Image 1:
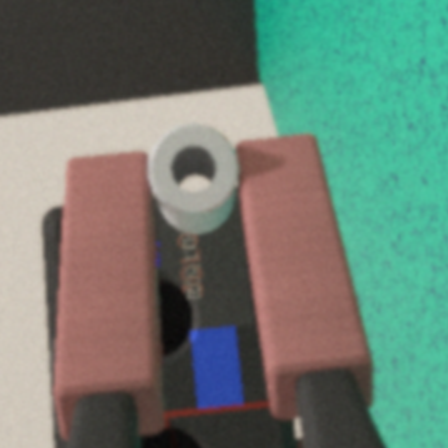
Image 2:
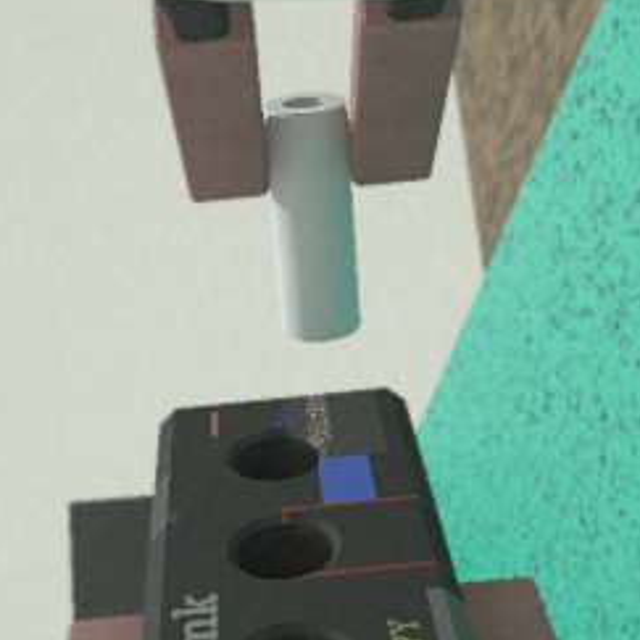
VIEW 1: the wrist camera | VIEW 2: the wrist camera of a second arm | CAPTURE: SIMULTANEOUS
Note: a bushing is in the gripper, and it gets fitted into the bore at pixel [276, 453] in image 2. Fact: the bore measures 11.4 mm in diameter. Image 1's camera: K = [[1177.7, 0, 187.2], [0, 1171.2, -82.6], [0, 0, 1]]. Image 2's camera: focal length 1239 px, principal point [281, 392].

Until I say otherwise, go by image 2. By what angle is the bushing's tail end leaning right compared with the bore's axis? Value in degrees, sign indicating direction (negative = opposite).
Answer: 0

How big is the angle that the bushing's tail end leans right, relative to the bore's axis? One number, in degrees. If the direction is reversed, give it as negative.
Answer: 0

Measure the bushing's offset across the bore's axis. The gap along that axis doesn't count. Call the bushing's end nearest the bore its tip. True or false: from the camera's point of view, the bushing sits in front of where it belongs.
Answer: False
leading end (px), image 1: [196, 195]
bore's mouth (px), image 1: [154, 317]
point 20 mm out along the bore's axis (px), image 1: [147, 316]
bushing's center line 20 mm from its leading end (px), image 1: [194, 178]
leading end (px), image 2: [321, 325]
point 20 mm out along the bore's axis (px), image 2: [261, 312]
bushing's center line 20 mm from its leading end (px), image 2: [310, 184]
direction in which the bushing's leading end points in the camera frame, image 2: [0.09, 0.88, 0.46]
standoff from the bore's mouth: 10 mm
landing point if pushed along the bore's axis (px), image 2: [326, 391]
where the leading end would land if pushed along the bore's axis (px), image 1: [196, 202]
